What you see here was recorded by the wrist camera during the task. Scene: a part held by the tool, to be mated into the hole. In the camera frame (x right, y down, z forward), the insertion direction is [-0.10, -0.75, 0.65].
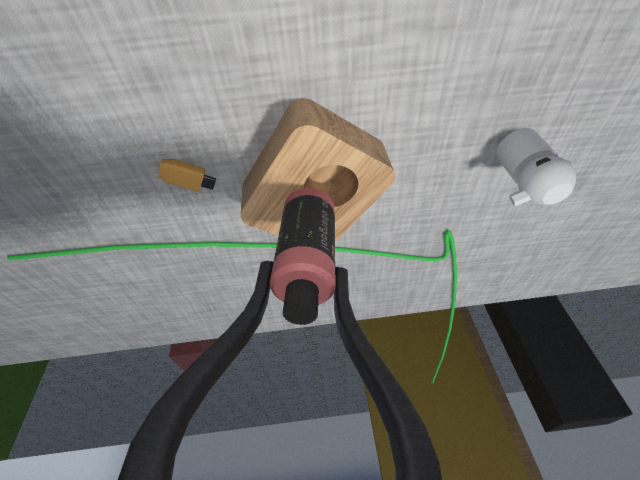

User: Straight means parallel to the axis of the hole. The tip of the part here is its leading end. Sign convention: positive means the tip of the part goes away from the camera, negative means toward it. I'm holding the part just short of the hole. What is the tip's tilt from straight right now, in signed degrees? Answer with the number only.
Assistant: 9

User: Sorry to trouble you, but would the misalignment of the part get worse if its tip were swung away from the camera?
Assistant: Yes

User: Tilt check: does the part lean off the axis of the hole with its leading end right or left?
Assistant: Right

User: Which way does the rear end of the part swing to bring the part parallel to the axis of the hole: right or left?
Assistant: Right

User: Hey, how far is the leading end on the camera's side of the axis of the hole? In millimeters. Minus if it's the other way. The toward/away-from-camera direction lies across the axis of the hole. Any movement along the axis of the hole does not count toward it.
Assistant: -9

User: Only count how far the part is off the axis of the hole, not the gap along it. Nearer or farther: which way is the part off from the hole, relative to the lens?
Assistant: Farther

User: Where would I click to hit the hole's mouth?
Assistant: (331, 187)

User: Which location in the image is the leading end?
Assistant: (309, 207)

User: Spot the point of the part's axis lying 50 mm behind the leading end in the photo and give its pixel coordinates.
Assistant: (303, 275)

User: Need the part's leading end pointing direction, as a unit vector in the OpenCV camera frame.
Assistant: [0.03, -0.65, 0.76]

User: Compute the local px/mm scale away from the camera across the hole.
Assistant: 1.5

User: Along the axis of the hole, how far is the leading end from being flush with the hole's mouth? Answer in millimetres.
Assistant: 2 mm

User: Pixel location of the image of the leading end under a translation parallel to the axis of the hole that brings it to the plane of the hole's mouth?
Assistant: (309, 204)

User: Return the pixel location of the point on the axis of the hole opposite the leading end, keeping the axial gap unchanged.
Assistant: (331, 190)
